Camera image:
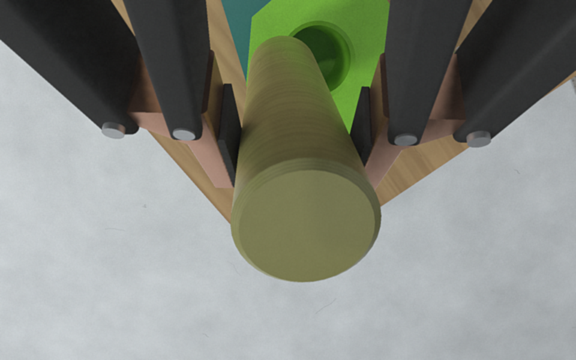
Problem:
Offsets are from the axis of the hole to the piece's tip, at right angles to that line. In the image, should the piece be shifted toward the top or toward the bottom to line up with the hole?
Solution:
Toward the top
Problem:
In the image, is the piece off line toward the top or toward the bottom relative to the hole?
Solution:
Toward the bottom
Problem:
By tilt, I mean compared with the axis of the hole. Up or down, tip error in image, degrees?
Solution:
Up 10°
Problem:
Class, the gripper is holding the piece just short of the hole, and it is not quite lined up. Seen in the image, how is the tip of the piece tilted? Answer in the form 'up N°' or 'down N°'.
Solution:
up 10°
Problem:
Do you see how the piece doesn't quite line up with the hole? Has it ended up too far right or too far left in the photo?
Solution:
It's ended up too far left.
